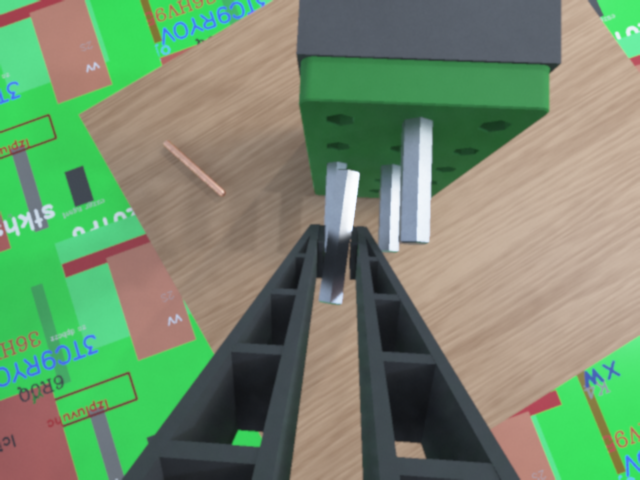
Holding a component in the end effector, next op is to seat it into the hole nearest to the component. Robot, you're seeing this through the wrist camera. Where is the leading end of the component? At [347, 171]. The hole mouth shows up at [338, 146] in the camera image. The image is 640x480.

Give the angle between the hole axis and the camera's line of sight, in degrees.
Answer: 72
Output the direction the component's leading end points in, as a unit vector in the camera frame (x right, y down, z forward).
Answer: [0.14, -0.99, 0.08]
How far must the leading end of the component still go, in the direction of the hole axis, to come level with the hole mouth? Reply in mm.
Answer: 8.9 mm
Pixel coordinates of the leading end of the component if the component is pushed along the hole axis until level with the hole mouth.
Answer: [349, 146]
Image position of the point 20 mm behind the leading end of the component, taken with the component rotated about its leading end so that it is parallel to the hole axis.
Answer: [345, 230]
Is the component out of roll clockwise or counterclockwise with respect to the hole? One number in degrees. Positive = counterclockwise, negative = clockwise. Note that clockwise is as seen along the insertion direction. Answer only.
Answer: +1
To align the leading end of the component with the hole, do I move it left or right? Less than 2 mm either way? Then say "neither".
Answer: Left
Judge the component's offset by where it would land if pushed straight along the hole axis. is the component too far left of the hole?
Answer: no
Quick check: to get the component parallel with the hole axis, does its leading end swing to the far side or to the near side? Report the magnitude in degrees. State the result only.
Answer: 0°
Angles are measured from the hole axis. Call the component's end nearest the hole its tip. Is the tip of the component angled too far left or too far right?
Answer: Too far right
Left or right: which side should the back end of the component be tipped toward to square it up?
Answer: Right
